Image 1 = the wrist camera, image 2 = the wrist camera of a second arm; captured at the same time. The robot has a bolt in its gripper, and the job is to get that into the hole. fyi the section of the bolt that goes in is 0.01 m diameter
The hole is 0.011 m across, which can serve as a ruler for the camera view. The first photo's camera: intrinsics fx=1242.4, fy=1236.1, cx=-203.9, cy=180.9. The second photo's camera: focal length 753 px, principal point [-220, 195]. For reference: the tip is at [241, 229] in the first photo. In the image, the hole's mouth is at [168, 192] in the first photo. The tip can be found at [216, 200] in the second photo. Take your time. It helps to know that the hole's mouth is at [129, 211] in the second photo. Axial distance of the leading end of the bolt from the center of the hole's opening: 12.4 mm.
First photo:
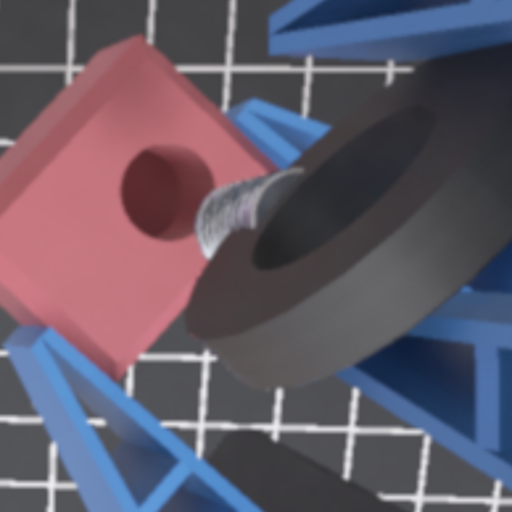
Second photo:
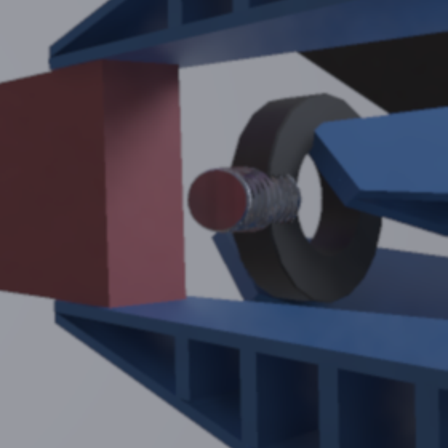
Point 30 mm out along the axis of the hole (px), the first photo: [303, 180]
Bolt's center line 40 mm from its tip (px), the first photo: [480, 197]
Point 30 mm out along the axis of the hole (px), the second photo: [262, 205]
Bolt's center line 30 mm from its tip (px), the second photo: [327, 197]
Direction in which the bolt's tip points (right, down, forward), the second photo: [-0.89, 0.01, -0.46]
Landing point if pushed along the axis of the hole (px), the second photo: [156, 202]
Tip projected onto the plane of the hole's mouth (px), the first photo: [190, 230]
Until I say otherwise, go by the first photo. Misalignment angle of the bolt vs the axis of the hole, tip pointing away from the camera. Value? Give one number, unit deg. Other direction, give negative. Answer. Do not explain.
+2
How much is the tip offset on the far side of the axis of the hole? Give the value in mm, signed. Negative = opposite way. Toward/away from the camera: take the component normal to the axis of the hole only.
+2.3
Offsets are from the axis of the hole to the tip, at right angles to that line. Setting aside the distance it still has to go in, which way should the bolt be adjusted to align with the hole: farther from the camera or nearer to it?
Nearer
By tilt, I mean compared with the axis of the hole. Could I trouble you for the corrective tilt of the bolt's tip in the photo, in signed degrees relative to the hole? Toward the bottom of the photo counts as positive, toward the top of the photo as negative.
-3°
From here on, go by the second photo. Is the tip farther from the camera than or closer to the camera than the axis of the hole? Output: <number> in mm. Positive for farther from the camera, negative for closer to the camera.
-4.8
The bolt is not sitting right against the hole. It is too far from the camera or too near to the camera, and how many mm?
Too near to the camera, by 4.8 mm.
